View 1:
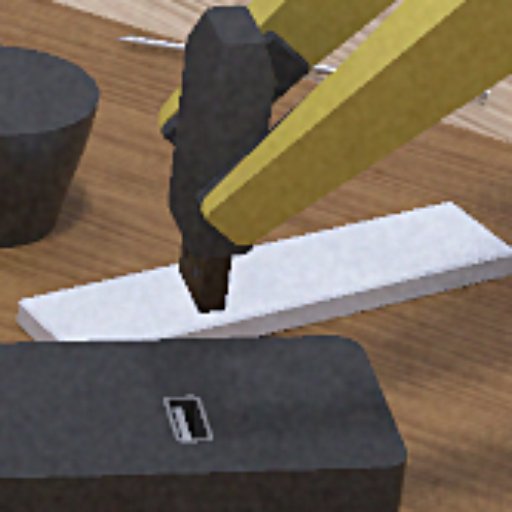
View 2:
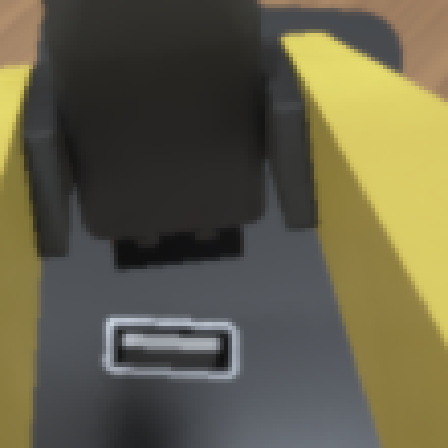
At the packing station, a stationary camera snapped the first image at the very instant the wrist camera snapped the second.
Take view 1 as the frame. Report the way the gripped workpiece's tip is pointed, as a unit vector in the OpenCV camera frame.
[-0.08, 0.76, 0.65]

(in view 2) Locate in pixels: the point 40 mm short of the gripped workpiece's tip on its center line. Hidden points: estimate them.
[151, 14]

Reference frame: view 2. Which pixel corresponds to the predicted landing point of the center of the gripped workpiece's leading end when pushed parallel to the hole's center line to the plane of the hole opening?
[161, 346]

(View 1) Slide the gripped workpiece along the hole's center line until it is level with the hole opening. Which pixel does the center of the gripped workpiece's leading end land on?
[188, 422]

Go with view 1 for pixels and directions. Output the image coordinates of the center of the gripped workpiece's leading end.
[201, 290]

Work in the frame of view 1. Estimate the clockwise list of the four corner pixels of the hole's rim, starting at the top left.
[167, 399], [196, 398], [209, 439], [180, 439]

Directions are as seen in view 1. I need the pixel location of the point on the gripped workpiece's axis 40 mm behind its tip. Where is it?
[228, 76]

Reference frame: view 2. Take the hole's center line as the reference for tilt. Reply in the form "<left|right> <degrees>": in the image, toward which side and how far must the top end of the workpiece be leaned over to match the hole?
right 7

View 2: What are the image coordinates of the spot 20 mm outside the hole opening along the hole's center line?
[185, 265]

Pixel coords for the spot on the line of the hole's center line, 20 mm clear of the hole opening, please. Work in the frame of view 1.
[198, 313]

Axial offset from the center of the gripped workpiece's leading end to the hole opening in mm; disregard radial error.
25 mm

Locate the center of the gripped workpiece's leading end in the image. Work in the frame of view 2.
[177, 243]

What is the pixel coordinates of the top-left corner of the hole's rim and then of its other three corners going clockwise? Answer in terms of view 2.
[112, 322], [231, 329], [231, 373], [110, 366]

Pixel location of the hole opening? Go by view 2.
[171, 347]

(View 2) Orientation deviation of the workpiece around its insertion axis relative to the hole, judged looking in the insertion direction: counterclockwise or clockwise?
counterclockwise

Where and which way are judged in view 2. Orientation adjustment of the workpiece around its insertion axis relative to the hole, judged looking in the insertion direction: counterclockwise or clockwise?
clockwise

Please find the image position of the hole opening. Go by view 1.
[188, 419]

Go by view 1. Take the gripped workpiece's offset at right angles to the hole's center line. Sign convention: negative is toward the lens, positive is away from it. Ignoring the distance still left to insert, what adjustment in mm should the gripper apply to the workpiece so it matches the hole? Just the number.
1

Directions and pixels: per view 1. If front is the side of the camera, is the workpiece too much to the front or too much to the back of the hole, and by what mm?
Too much to the front, 1 mm.
